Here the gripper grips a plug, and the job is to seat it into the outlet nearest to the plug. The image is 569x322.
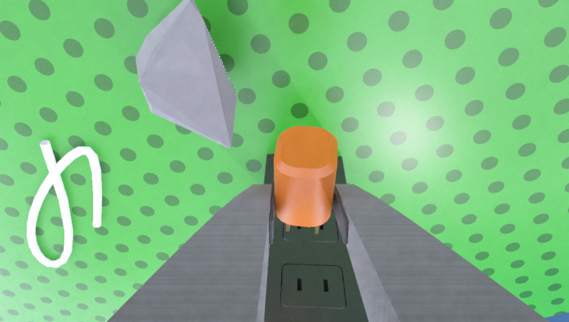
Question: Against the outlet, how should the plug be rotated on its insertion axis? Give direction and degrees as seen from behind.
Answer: Anticlockwise 5.2°
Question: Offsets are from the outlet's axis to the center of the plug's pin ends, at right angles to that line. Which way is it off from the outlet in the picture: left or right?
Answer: Left
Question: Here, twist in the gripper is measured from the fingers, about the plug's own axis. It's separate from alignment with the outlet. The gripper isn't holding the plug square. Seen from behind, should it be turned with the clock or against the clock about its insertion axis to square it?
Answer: It should be turned against the clock.
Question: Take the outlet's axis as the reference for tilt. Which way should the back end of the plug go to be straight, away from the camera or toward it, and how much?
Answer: Away from the camera, 5.7 degrees.
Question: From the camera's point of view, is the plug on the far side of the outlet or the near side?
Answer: The far side
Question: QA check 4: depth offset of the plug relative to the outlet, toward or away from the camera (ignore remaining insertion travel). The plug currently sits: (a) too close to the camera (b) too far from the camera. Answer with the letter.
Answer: b
